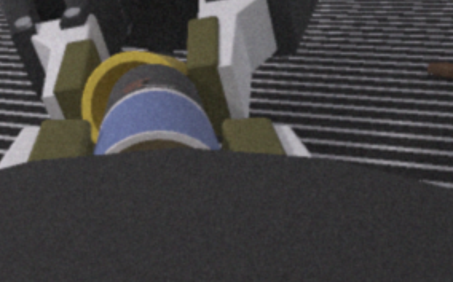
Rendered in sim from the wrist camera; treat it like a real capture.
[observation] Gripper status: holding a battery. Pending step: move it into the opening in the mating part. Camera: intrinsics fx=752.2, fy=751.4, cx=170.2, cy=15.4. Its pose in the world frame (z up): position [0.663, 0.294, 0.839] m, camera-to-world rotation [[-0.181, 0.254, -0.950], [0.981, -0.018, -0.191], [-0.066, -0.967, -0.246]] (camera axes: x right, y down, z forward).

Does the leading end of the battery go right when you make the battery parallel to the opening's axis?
Yes

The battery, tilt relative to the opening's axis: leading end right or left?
Left

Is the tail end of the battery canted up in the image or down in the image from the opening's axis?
Down

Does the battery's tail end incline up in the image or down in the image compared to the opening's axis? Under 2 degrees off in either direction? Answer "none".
Down

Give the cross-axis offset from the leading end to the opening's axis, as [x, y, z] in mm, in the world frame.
[-0.2, -6.7, 0.4]

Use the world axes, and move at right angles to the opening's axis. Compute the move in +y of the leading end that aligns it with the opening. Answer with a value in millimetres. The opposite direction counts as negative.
-6.7

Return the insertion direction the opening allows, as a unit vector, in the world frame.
[-0.94, 0.00, -0.34]
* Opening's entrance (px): (134, 106)
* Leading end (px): (154, 109)
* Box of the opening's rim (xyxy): [90, 60, 179, 152]
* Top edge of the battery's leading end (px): (154, 63)
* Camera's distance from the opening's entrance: 18.1 cm
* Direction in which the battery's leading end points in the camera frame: [-0.03, -0.07, 1.00]
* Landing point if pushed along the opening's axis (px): (162, 108)
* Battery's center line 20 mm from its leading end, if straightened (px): (132, 112)
